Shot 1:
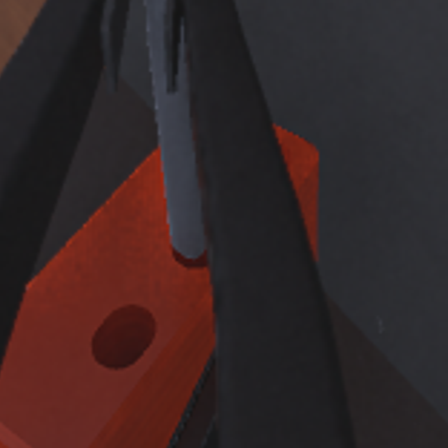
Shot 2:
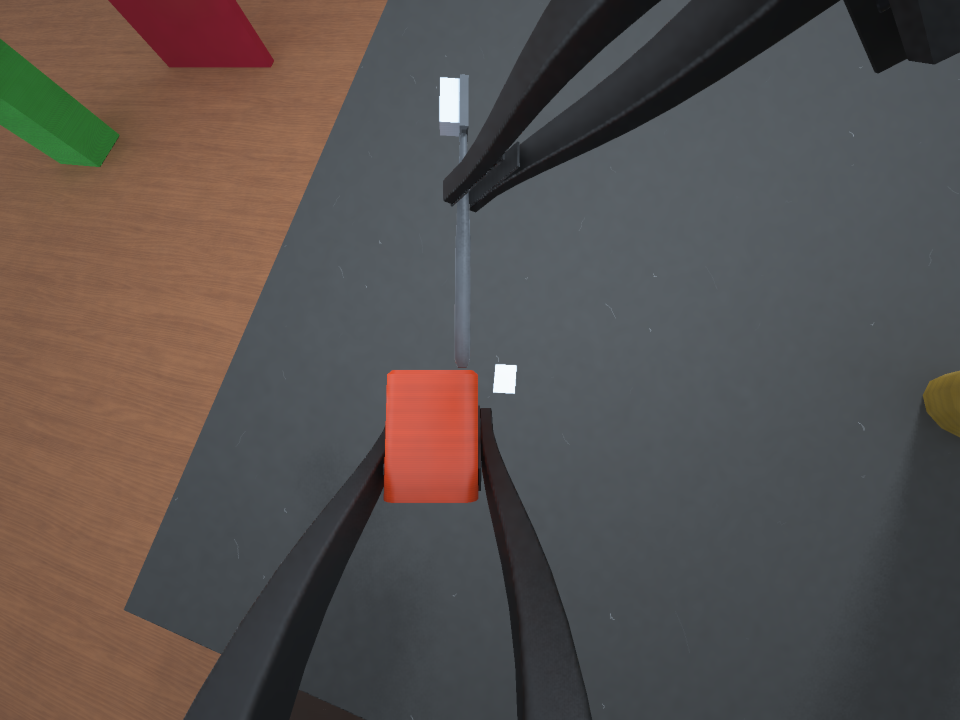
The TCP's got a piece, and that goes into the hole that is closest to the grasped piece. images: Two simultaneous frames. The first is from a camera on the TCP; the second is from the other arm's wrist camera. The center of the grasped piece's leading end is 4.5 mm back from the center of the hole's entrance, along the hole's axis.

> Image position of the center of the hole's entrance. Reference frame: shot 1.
[200, 241]

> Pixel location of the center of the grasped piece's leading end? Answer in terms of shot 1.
[195, 245]

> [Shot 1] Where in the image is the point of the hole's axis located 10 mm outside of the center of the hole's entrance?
[199, 204]

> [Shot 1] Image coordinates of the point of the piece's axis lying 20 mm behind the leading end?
[187, 171]

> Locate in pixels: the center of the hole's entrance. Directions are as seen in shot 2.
[458, 378]

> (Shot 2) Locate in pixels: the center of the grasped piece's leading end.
[462, 367]

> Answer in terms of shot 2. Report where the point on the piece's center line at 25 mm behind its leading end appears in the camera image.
[462, 311]

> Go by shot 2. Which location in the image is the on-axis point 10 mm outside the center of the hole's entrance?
[458, 356]

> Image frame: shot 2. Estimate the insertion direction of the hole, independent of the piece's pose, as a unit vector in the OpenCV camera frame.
[0.00, 0.99, -0.11]

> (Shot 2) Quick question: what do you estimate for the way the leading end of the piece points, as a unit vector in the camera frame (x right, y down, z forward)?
[0.00, 1.00, -0.06]

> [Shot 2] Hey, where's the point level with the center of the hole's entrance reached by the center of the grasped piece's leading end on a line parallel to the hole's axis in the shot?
[462, 377]

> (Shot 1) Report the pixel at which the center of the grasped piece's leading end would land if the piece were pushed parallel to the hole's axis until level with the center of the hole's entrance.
[195, 262]

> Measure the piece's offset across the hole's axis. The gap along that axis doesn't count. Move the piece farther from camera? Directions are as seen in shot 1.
Yes

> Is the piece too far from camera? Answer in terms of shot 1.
No

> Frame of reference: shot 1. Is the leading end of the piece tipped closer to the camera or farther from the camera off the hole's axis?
Farther

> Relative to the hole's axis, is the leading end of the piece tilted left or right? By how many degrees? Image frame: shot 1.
2° right

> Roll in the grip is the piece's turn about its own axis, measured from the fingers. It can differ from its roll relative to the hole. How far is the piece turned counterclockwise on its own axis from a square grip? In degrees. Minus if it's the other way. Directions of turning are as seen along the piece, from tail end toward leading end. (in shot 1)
-29
